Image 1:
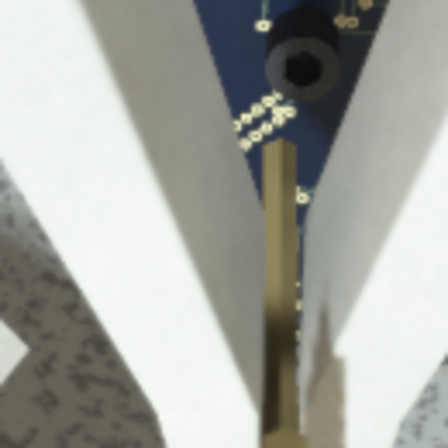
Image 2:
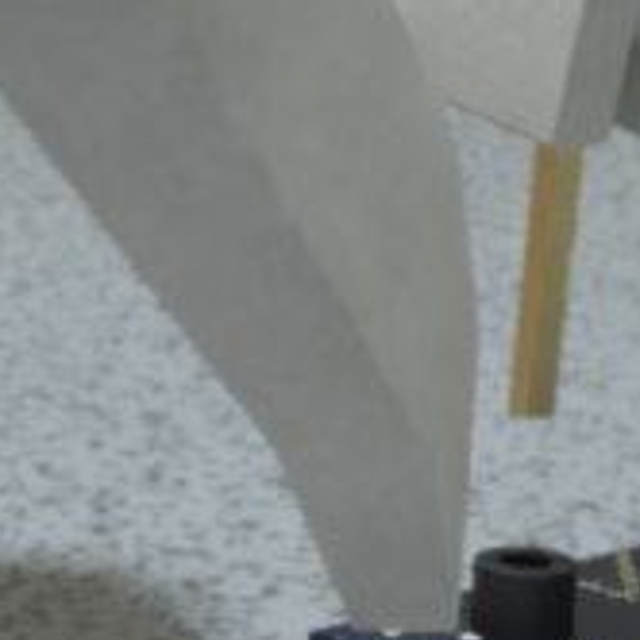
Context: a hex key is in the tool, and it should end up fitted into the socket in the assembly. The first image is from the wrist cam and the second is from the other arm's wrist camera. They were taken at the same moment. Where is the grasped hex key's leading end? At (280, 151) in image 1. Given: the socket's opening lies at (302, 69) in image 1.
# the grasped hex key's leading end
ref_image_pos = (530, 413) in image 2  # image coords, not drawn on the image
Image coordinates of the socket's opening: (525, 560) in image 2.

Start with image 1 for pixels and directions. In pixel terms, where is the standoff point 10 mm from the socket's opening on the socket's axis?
(303, 132)
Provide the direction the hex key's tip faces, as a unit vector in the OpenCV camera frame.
[0.00, -0.80, 0.60]
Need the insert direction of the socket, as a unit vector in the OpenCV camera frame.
[0.01, -0.76, 0.65]
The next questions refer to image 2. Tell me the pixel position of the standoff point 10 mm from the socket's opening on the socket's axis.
(533, 418)
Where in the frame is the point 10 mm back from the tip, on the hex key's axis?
(547, 265)
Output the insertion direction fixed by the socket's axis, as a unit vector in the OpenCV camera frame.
[-0.08, 0.94, 0.34]
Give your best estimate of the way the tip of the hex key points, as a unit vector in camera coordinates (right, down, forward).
[-0.13, 0.92, 0.36]
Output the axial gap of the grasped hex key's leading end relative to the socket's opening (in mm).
11
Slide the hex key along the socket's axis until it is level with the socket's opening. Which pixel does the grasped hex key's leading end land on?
(522, 571)
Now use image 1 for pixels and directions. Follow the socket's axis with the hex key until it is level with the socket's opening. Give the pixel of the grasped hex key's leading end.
(281, 82)
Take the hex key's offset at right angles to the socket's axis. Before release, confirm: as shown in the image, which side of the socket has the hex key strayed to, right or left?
Left
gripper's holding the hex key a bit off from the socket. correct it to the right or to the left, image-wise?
to the right
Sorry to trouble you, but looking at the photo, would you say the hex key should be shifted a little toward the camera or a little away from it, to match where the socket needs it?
toward
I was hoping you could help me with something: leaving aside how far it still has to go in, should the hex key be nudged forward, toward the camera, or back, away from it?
forward
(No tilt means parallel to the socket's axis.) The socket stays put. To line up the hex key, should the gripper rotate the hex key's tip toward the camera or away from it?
Rotate the tip 4° away from the camera.
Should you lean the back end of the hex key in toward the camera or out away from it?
toward
